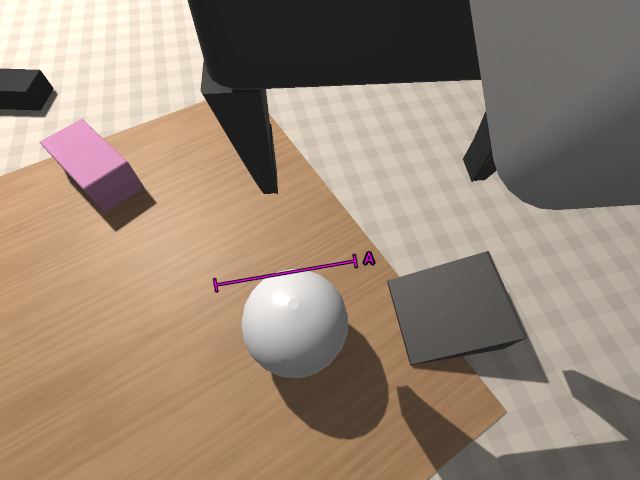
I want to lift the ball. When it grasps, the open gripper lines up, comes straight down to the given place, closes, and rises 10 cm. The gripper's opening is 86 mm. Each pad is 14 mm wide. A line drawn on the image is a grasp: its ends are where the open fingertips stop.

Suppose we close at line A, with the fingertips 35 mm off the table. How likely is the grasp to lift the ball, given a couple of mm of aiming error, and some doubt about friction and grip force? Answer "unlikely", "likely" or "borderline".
unlikely
